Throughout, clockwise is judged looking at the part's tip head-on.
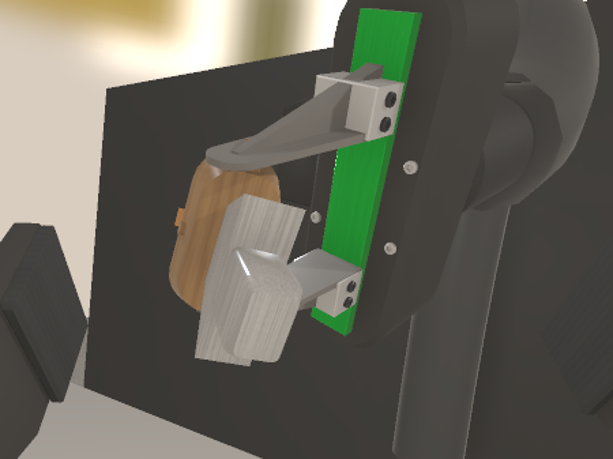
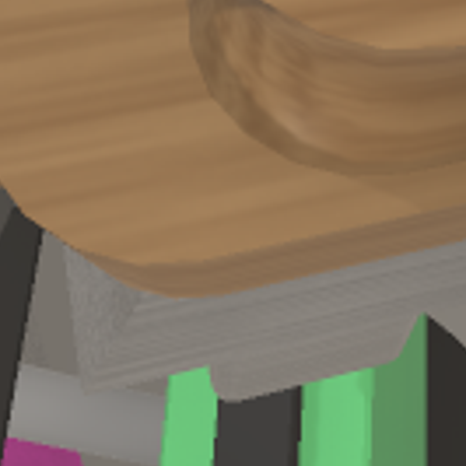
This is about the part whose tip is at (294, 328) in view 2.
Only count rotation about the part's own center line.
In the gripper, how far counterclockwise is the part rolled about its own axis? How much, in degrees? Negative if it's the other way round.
-16
